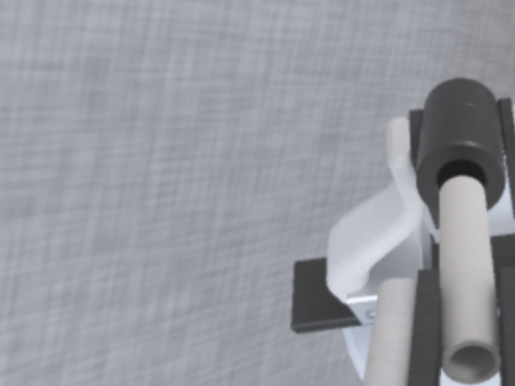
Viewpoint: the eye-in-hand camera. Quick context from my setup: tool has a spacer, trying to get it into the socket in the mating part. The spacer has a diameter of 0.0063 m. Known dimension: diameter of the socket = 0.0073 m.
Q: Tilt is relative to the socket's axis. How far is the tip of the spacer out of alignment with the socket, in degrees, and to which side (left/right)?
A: 2 degrees, left
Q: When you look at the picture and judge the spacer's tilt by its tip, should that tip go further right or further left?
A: The tip should go further right.
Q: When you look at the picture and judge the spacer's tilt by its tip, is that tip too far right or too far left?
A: The tip is too far left.
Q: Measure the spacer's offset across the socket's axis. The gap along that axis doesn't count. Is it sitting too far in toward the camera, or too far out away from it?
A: Too far in toward the camera
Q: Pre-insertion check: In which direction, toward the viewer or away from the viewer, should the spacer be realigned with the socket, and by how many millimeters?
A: Away from the viewer, 1.7 mm
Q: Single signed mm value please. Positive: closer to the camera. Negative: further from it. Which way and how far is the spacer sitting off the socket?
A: 1.7
